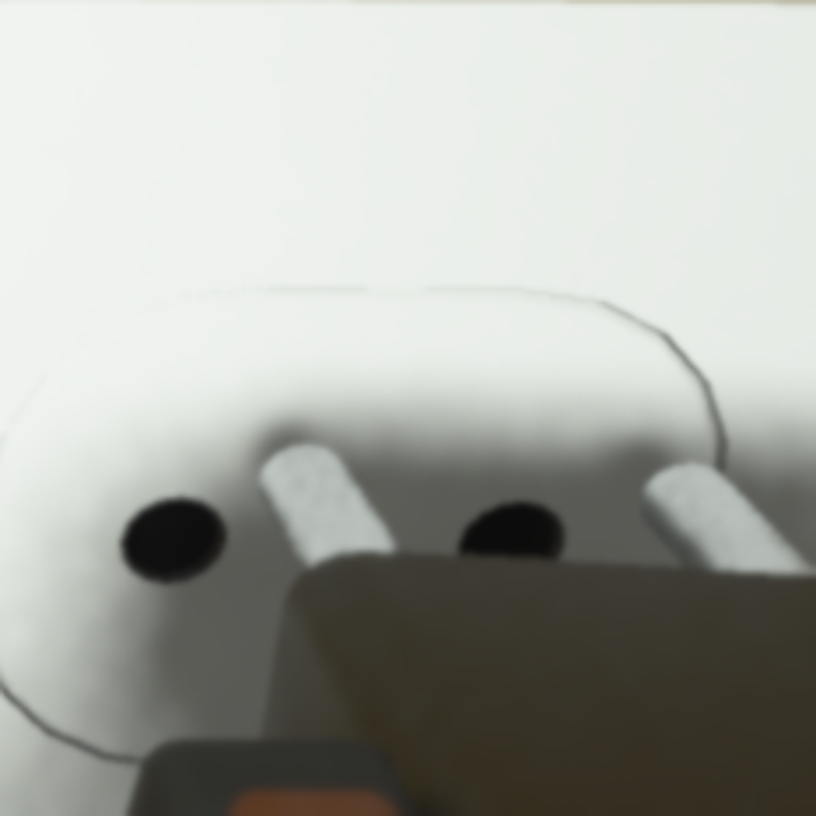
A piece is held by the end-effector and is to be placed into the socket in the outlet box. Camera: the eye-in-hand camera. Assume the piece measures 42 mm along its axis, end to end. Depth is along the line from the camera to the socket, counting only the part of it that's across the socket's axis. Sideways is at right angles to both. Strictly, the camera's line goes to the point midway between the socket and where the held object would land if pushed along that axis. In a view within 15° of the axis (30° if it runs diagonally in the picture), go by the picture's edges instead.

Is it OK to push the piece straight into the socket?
Not yet. Swing the piece's back end 5.3° further from the camera, pivoting on its leading end. Move the piece 8.0 mm to the left and 4.9 mm further from the camera. Then slide it straight in.
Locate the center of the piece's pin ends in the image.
[488, 486]
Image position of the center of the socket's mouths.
[342, 543]
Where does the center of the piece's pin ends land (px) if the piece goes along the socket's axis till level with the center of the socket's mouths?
[426, 410]
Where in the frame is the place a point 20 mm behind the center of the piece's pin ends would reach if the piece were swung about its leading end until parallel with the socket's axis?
[713, 760]
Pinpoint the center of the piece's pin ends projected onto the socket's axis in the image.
[397, 624]
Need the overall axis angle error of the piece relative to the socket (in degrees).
5.4°
